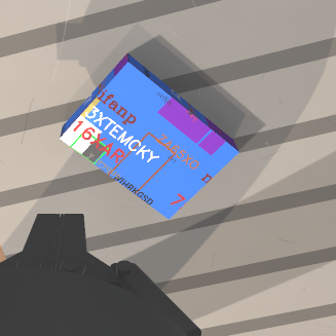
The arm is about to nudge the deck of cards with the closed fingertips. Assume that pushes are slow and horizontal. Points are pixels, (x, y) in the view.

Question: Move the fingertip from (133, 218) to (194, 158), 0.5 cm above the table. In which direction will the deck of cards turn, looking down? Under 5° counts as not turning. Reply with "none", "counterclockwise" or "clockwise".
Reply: counterclockwise
